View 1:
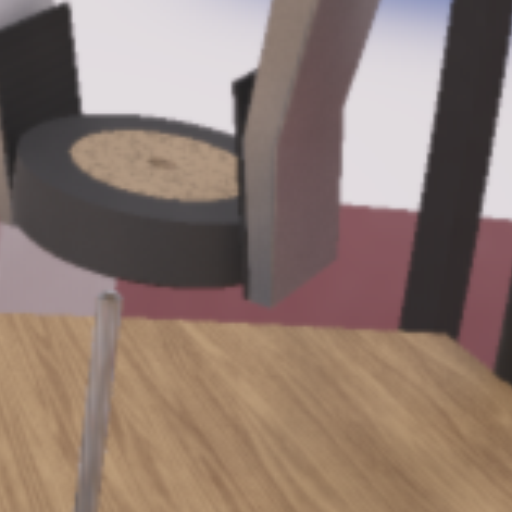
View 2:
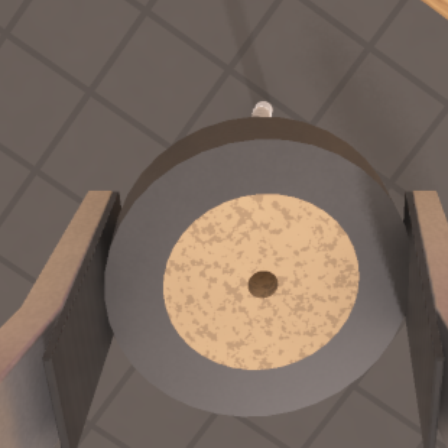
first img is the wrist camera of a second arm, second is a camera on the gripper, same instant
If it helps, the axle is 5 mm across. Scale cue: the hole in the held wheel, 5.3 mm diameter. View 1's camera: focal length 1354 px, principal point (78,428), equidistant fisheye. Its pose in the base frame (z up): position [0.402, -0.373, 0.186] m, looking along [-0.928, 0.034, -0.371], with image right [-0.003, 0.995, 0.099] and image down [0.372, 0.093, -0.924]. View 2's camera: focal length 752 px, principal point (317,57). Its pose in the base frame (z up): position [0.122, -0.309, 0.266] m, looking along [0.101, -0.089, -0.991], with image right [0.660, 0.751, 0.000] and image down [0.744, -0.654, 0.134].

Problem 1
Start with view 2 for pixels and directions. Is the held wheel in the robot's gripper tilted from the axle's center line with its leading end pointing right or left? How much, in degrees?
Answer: left, 9 degrees
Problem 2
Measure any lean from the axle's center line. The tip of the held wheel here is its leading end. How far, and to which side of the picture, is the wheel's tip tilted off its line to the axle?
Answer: 9° to the left
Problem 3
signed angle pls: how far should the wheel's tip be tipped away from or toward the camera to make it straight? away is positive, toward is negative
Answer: +4°
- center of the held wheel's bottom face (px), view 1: (152,225)
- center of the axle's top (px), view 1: (110,291)
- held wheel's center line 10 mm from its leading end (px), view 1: (160,176)
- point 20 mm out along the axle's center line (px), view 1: (121,190)
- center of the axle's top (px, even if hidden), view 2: (224,220)
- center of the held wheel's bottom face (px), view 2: (258,249)
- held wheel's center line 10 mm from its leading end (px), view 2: (261,276)
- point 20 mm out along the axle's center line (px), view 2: (210,258)
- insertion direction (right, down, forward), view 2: [0.00, -0.13, 0.99]
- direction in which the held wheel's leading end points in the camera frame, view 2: [-0.14, -0.24, 0.96]
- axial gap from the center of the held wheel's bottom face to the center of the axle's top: 15.1 mm
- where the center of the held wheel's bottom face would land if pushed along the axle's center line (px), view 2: (264,221)
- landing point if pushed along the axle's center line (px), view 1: (143,302)
